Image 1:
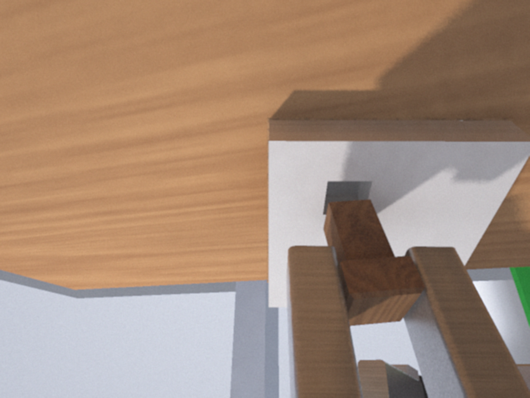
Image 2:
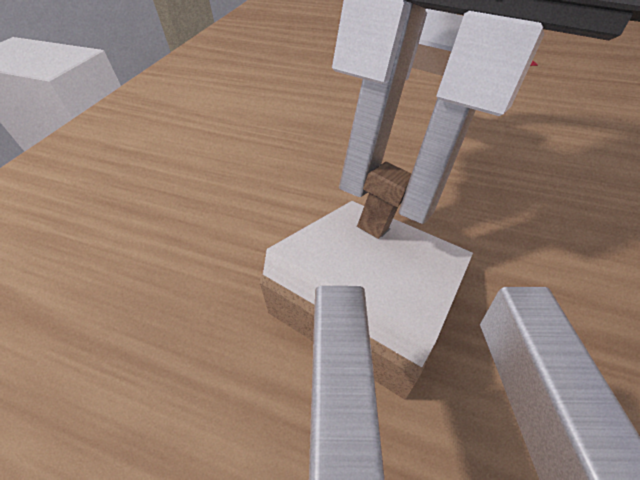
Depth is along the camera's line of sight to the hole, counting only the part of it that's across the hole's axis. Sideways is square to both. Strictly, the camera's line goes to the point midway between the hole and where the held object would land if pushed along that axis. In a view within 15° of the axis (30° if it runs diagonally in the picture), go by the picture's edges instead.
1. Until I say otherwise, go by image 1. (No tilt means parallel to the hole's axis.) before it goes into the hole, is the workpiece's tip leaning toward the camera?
yes
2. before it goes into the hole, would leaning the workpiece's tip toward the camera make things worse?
yes
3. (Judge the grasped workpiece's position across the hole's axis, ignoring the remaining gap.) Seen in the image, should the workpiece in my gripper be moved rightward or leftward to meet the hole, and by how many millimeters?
Rightward, 2 mm
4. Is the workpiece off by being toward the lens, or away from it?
Away from the lens, 5 mm.
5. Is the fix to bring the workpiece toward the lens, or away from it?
Toward the lens, 5 mm.
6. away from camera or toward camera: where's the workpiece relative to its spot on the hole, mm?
away from camera, 5 mm
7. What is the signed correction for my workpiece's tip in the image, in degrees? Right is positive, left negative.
3°
